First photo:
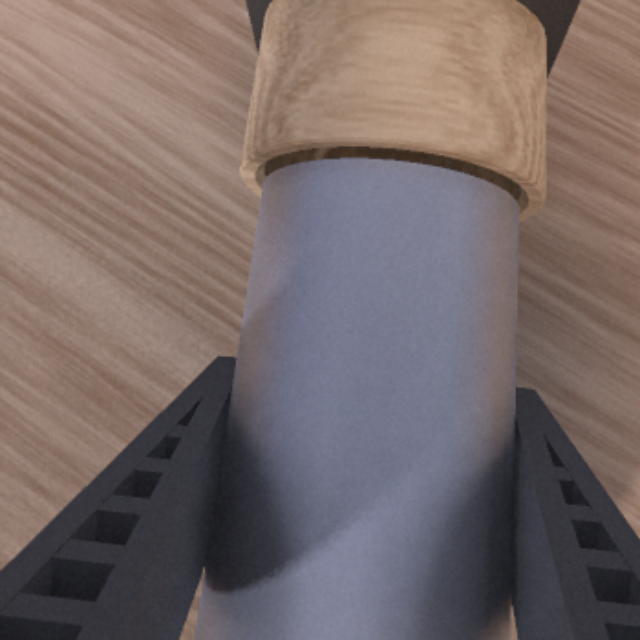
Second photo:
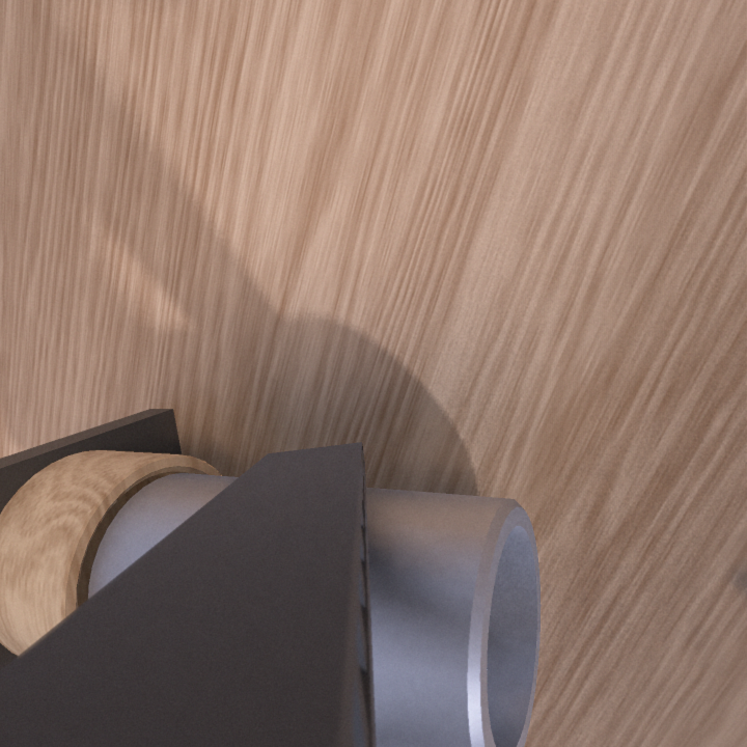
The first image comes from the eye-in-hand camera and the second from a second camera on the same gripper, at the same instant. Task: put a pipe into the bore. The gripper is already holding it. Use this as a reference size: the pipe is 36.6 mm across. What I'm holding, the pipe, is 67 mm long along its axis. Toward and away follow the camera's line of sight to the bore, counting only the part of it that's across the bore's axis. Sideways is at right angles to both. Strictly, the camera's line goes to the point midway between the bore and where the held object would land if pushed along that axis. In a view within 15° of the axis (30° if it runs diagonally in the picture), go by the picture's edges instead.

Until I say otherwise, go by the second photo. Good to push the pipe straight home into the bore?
Yes. It's lined up and straight, so push it straight in.
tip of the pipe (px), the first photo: (389, 200)
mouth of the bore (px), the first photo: (390, 193)
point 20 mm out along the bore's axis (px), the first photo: (378, 340)
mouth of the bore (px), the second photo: (169, 566)
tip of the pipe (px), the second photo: (174, 567)
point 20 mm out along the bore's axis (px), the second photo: (248, 582)
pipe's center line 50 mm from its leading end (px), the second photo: (406, 612)
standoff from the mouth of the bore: 1.1 mm
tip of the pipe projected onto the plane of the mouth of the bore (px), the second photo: (170, 566)
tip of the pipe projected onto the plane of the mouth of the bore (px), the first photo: (390, 193)
